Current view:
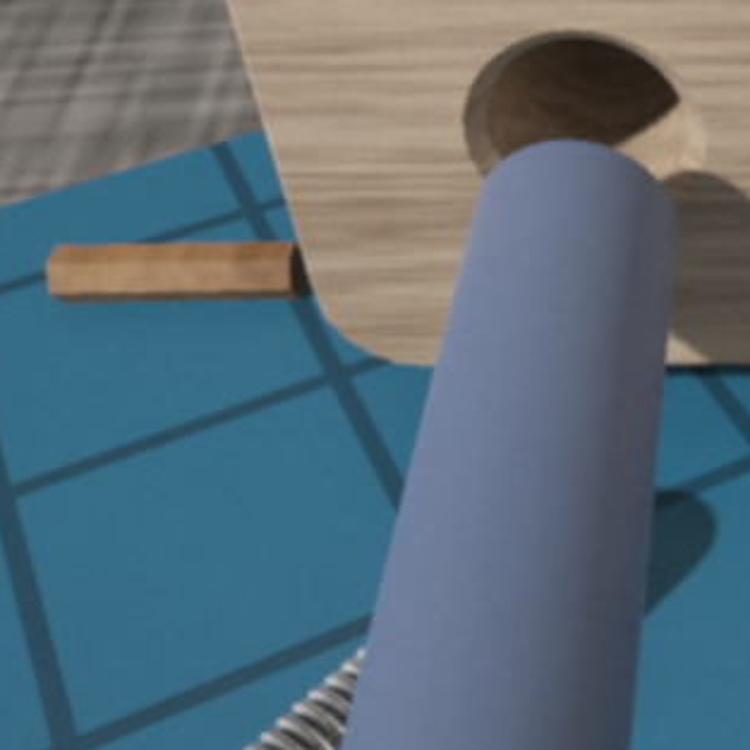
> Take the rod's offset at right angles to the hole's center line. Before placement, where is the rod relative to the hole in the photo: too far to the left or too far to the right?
It's too far to the right.
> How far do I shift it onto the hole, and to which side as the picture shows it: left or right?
0.8 mm to the left
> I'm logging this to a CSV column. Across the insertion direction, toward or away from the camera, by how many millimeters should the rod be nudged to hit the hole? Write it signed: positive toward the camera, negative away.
4.2
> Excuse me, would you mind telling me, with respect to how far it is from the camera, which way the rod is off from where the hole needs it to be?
Too far from the camera
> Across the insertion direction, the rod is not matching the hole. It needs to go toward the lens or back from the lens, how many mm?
Toward the lens, 4.2 mm.
